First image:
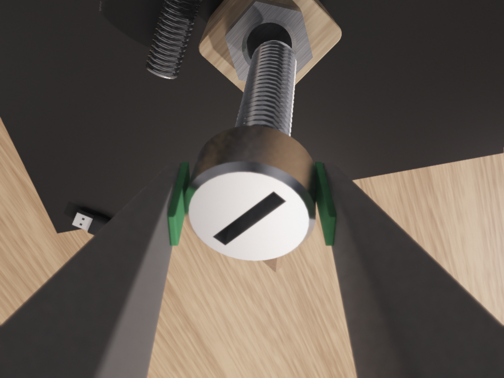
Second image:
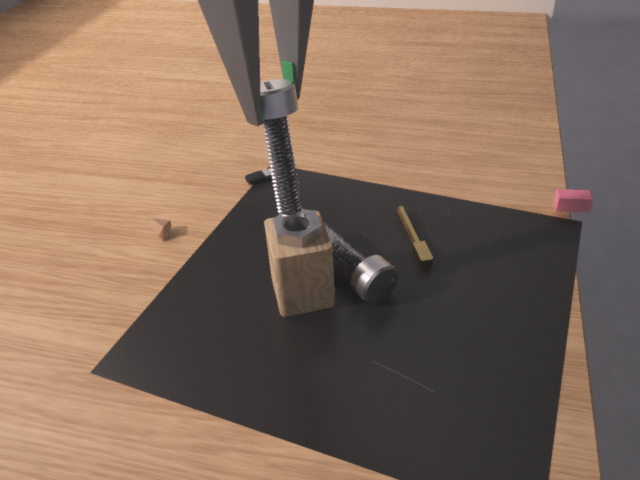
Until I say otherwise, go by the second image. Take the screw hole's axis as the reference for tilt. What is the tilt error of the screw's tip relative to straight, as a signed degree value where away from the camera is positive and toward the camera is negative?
-11°
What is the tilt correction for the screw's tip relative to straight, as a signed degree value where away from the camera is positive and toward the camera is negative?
+11°
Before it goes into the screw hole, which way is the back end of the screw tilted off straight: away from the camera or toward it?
The back end is tilted 11° away from the camera.
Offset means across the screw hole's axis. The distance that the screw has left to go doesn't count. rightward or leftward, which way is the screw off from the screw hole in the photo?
leftward
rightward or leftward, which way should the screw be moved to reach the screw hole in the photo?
rightward
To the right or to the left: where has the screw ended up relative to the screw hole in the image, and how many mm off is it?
To the left, 3.9 mm
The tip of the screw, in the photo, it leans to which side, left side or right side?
right
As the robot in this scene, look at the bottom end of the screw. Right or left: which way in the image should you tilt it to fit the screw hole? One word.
left
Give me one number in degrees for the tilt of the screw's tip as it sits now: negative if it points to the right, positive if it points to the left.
-4°
